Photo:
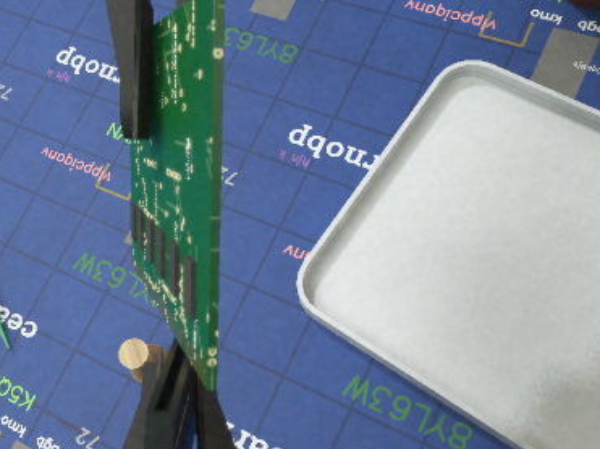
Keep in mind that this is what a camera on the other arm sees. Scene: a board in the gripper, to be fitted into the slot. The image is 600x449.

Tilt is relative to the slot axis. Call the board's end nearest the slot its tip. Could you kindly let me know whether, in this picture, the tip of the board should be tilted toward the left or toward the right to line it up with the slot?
The tip should be tilted toward the left.
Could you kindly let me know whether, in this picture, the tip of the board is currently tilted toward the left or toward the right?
The tip is tilted toward the right.
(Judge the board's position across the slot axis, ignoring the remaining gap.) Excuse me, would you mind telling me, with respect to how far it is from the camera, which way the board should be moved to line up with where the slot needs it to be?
Nearer the camera
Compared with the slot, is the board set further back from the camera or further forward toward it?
Further back
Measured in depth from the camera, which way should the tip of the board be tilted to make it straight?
Toward the camera
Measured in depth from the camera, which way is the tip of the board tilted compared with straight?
Away from the camera
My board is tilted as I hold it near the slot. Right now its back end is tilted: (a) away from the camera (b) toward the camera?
b
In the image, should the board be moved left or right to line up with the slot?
Right
